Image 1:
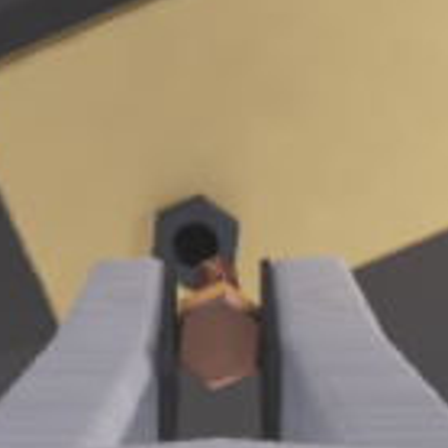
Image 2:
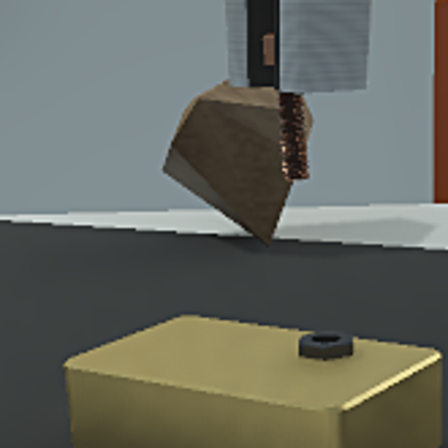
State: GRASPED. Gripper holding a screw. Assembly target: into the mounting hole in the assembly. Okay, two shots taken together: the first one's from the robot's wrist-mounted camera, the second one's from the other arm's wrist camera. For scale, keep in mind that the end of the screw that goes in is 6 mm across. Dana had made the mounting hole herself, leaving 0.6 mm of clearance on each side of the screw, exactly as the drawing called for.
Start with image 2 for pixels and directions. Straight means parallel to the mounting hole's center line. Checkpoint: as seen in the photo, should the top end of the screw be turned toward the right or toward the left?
right
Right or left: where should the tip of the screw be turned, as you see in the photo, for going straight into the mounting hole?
left
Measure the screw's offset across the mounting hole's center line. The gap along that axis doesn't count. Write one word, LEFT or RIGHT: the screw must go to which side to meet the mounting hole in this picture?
RIGHT
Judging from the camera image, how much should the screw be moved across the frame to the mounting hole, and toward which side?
5.5 mm toward the right
